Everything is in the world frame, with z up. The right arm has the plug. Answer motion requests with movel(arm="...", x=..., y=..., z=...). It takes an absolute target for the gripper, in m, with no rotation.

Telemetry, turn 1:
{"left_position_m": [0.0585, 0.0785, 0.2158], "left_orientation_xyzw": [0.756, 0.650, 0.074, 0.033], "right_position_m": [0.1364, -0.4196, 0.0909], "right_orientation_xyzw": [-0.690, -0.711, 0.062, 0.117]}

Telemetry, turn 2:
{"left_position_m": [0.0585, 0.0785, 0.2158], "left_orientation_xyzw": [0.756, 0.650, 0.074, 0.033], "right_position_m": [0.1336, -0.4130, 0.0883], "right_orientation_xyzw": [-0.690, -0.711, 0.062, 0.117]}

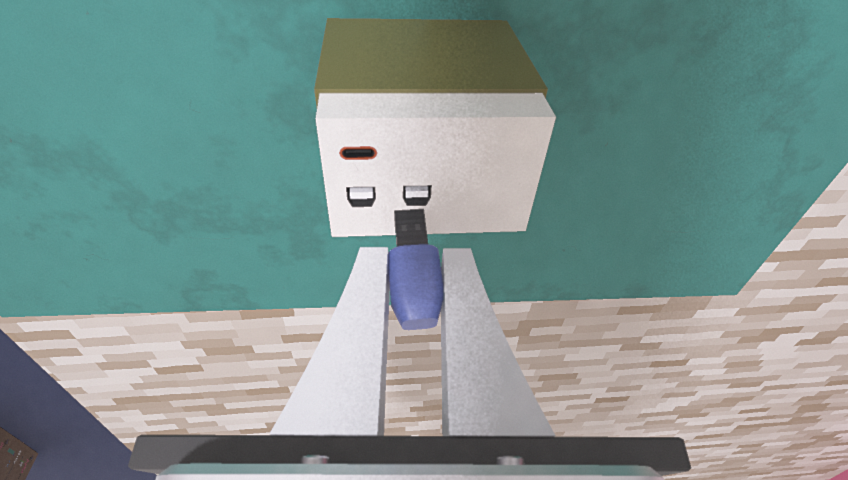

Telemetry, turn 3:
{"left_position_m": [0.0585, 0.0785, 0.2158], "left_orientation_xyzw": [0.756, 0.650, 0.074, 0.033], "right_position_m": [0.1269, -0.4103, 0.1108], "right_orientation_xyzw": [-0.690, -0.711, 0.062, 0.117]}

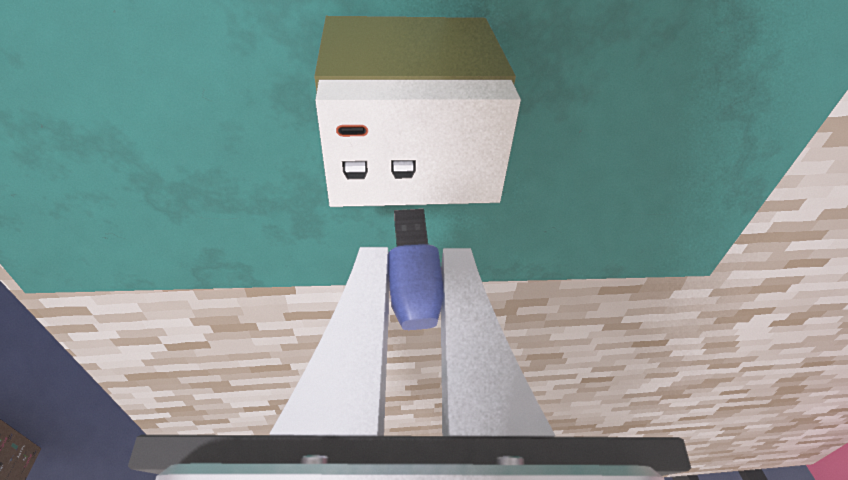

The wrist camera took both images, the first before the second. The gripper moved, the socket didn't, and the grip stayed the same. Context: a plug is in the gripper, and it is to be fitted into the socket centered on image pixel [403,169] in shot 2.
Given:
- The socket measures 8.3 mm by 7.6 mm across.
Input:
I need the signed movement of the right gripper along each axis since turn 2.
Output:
[-0.0067, 0.0027, 0.0225]

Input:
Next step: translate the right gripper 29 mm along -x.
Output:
movel(arm="right", x=0.0979, y=-0.4103, z=0.1108)
